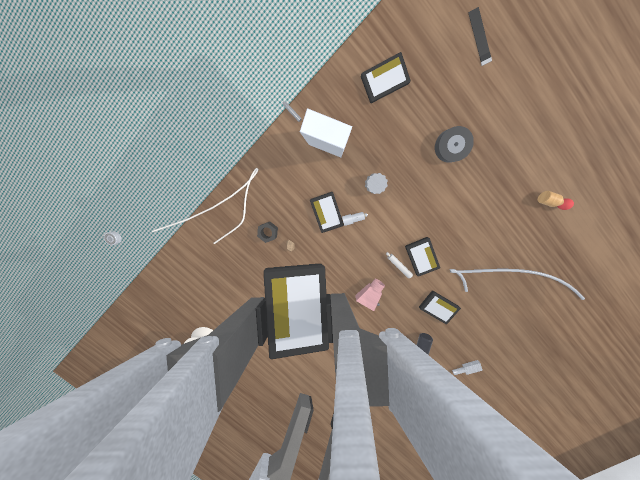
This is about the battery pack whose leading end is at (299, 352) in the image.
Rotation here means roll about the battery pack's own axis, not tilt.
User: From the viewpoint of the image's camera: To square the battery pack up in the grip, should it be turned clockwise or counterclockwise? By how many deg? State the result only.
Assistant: clockwise, 13°
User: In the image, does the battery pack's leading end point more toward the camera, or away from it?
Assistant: away
